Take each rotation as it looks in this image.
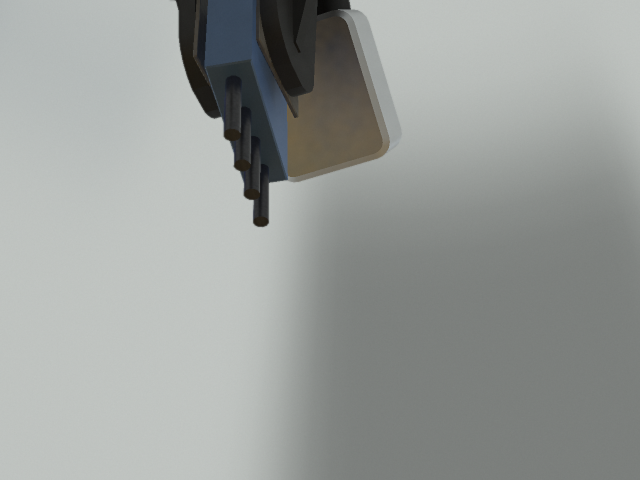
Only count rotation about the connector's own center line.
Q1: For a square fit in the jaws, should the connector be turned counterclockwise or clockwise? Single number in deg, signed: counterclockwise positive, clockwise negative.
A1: 8.5

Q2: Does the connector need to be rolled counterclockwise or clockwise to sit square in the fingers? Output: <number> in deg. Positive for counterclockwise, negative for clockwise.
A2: 8.5
